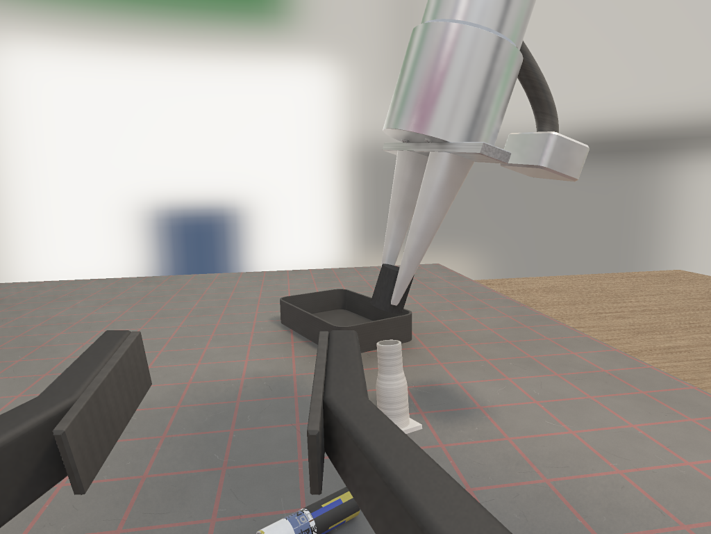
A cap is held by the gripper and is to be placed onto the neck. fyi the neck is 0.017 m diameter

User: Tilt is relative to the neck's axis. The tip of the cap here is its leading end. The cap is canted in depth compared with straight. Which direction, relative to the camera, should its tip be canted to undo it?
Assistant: Toward the camera
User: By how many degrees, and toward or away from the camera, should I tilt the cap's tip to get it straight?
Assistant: 4 degrees, toward the camera.
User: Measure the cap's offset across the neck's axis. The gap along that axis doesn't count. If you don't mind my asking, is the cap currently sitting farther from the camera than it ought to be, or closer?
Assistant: closer
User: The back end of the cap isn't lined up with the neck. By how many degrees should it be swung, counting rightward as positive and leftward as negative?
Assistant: -21°
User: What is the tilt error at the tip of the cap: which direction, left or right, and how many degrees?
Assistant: Left, 21°
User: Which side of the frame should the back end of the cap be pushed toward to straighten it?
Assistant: Left
